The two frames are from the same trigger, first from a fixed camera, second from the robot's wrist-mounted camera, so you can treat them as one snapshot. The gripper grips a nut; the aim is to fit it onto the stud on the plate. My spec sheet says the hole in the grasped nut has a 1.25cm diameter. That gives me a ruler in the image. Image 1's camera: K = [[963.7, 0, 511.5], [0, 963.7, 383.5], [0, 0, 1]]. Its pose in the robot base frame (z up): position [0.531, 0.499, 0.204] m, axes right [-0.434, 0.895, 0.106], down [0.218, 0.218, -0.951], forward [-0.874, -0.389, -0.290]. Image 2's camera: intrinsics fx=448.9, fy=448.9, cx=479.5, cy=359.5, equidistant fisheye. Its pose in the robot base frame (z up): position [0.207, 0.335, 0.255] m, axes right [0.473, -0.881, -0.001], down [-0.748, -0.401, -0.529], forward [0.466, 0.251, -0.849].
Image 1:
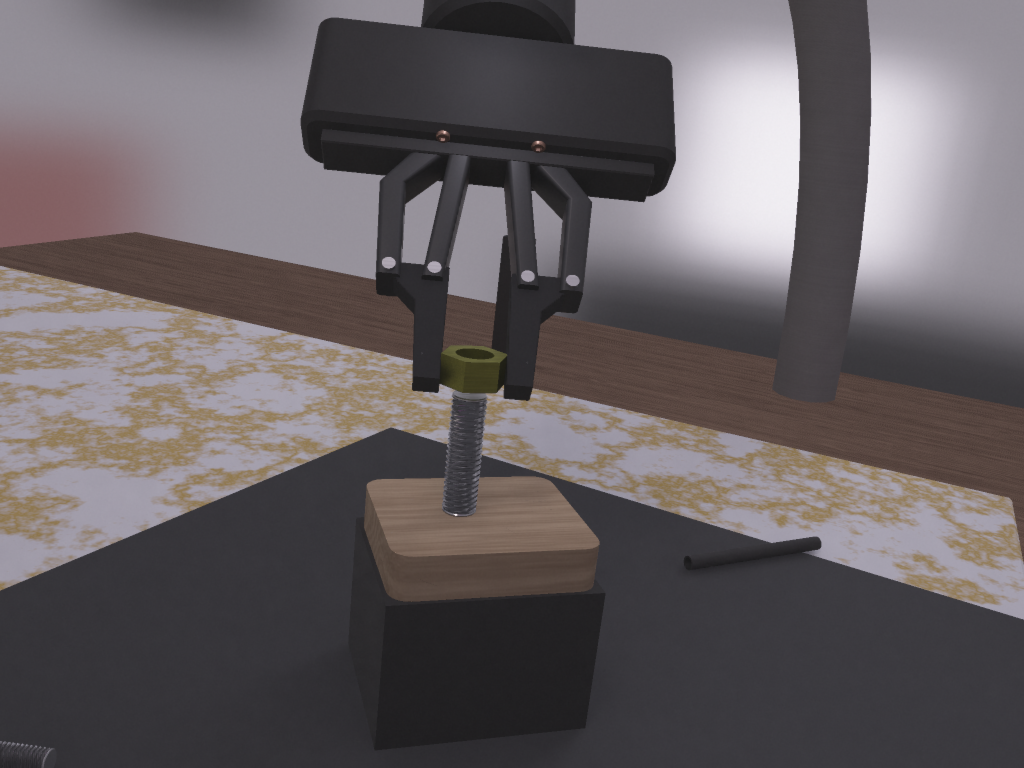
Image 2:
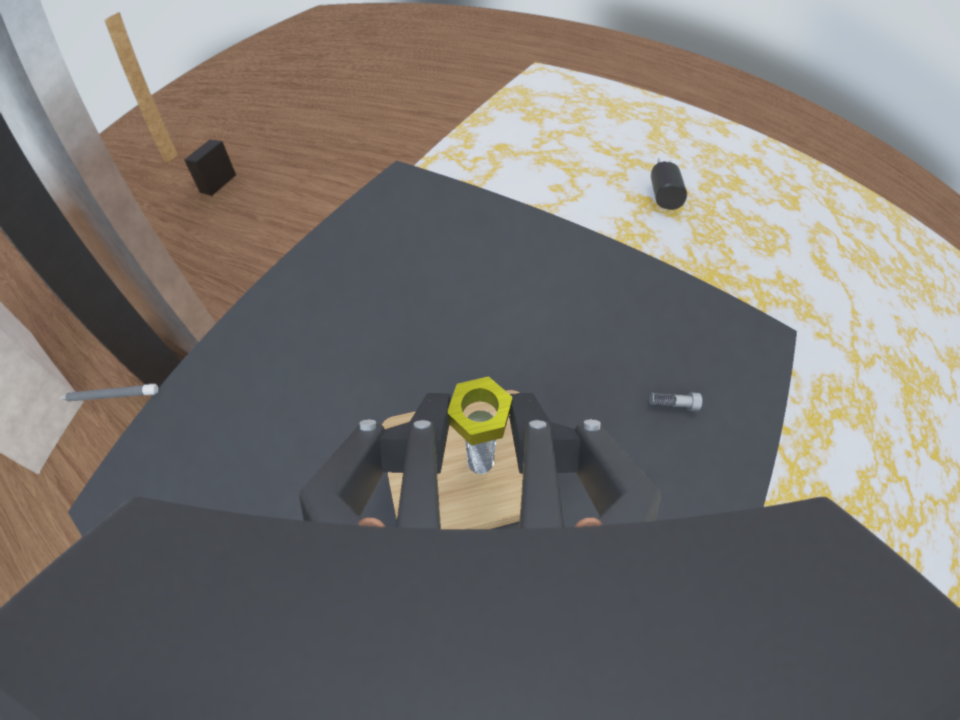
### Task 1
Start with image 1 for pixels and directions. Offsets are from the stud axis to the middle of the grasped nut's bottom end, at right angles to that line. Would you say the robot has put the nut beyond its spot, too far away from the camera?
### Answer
No

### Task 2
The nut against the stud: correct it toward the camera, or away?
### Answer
away

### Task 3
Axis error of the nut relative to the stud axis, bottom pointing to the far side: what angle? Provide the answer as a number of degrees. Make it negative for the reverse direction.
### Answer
0

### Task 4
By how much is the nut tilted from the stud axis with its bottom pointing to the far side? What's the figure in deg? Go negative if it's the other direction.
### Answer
0
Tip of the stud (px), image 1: (470, 394)
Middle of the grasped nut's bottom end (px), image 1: (471, 384)
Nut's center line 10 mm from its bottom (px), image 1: (474, 354)
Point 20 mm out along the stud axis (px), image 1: (475, 334)
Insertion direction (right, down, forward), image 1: [-0.11, 0.95, 0.29]
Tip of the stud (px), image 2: (480, 424)
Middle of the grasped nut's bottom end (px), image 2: (480, 417)
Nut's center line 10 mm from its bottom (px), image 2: (480, 405)
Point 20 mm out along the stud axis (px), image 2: (480, 399)
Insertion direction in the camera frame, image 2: [0.00, 0.53, 0.85]
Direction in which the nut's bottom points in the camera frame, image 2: [0.00, 0.53, 0.85]
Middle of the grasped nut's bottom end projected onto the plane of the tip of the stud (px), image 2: (480, 421)
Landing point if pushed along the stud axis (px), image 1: (470, 395)
